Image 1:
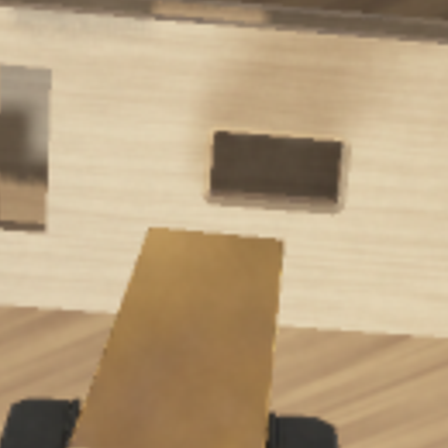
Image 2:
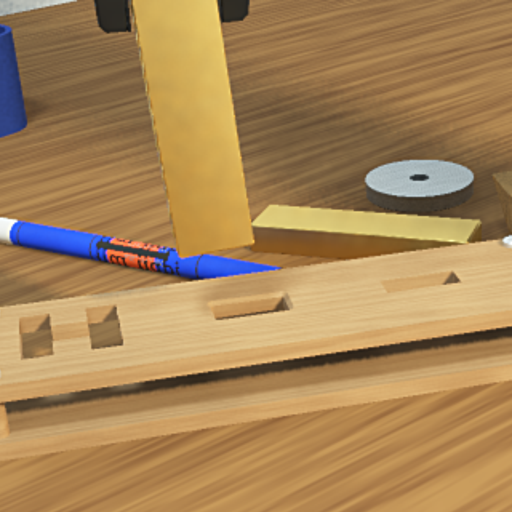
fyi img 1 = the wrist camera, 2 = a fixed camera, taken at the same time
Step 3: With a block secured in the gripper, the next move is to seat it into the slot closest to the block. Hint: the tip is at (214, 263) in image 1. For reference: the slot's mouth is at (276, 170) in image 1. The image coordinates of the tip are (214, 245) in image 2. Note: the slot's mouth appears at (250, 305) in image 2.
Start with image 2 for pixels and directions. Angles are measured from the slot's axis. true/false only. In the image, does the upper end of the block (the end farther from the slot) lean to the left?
true
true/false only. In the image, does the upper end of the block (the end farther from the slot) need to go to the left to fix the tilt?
false
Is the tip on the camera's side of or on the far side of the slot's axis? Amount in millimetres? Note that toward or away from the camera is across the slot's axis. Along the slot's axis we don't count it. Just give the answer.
10 mm to the camera's side
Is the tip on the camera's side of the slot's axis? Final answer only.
Yes
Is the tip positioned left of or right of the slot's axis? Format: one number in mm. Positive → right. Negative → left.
-8
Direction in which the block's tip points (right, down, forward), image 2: [0.10, 0.87, 0.48]
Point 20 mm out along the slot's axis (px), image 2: (244, 241)
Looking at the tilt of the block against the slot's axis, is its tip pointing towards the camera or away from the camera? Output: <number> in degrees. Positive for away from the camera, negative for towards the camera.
0
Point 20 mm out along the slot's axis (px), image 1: (279, 206)
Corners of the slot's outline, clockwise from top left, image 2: (210, 303), (283, 292), (290, 308), (215, 318)
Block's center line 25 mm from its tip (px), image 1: (201, 320)
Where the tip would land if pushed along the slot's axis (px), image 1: (215, 217)
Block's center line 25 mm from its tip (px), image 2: (199, 159)
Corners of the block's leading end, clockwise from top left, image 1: (152, 229), (280, 241), (275, 298), (148, 286)
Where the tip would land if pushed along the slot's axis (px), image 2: (222, 322)
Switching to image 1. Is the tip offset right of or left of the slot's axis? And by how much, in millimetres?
10 mm left
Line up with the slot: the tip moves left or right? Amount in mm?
10 mm right
